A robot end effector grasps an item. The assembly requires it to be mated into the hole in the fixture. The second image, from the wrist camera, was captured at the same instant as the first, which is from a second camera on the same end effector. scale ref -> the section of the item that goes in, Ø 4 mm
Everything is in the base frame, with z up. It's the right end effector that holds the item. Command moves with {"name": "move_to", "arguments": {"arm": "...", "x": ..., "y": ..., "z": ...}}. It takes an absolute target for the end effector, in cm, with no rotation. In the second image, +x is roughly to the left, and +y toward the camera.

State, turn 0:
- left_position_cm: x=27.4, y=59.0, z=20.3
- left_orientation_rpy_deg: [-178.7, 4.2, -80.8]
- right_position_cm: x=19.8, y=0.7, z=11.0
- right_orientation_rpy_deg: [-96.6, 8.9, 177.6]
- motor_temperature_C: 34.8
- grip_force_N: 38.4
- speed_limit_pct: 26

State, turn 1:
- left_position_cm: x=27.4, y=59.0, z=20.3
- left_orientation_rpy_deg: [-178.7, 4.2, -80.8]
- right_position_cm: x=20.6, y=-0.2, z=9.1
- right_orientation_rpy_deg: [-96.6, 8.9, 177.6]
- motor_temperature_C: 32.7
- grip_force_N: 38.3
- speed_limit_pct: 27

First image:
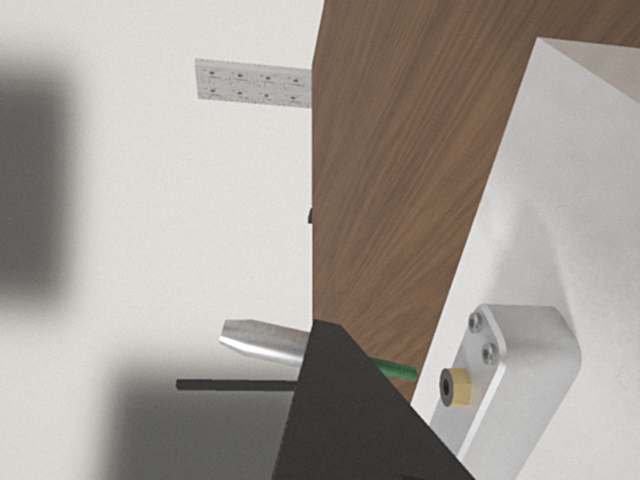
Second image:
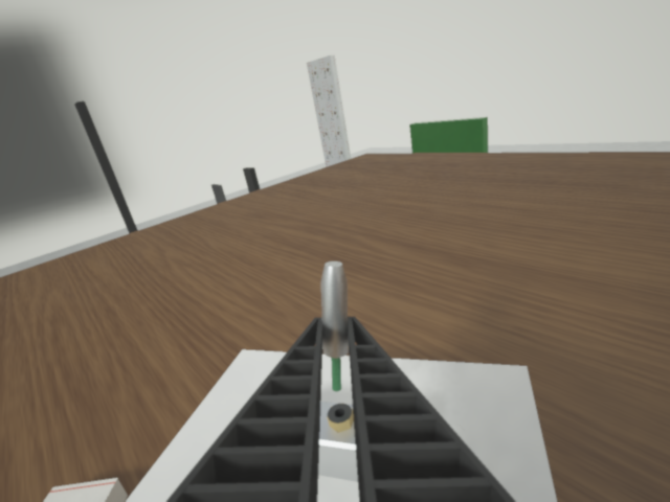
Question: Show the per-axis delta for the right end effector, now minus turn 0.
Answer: x=0.8, y=-0.9, z=-1.9
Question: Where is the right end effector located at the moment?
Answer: x=20.6, y=-0.2, z=9.1
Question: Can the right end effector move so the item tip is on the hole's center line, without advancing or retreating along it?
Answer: {"name": "move_to", "arguments": {"arm": "right", "x": 20.6, "y": 0.4, "z": 9.1}}
